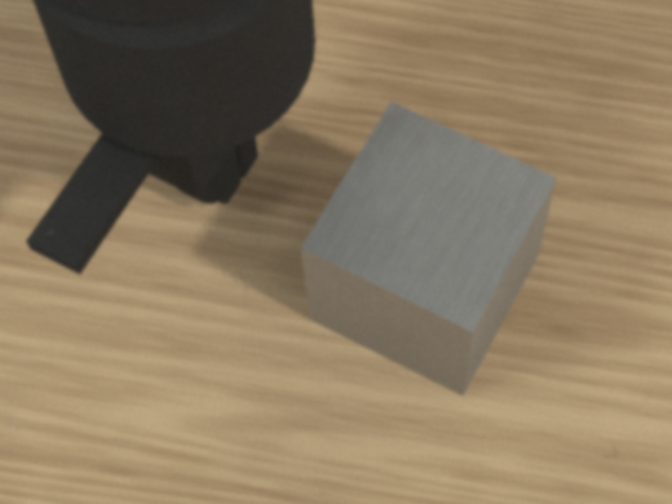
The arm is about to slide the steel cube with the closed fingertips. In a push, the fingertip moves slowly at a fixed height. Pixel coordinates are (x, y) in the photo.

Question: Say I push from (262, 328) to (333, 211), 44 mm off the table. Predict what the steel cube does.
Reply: It slides, and turns clockwise by about 30° (seen from above).
